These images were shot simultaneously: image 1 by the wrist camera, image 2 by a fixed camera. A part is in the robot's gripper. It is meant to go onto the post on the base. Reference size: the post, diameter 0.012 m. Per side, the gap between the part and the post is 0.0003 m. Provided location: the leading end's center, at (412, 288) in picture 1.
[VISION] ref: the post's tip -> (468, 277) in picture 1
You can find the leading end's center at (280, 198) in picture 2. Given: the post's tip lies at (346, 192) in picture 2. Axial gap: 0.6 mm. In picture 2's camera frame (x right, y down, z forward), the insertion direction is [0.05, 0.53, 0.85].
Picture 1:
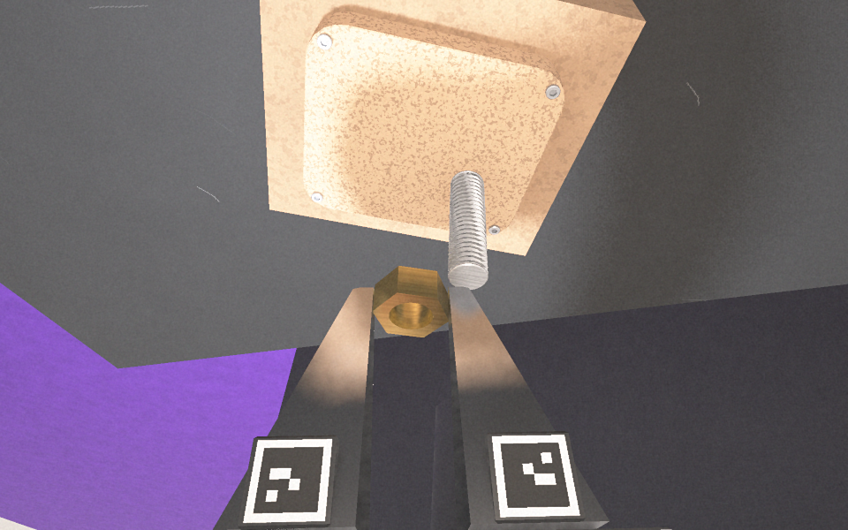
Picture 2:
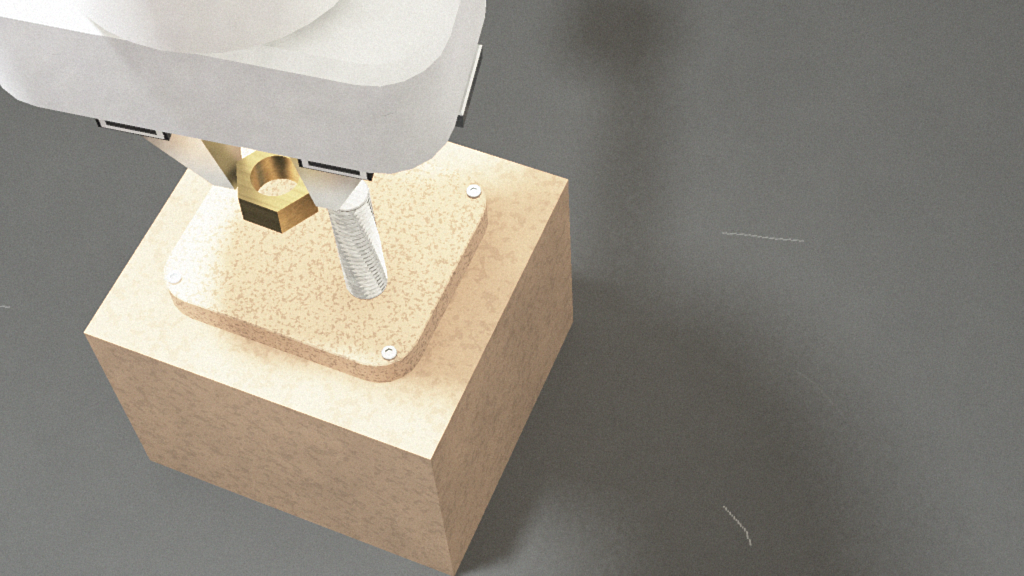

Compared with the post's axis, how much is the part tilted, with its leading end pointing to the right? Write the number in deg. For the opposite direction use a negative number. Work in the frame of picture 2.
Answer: -2

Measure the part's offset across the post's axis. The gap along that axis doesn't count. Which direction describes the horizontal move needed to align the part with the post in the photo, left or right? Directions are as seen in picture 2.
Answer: Right

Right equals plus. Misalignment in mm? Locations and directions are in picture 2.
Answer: -17.0 mm
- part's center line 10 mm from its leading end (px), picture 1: (411, 315)
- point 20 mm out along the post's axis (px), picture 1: (468, 335)
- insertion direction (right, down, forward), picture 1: [0.05, -0.73, 0.68]
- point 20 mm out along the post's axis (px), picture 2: (335, 145)
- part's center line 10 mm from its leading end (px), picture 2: (275, 176)
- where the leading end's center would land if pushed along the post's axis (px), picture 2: (280, 200)
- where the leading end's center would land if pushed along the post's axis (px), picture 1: (412, 287)
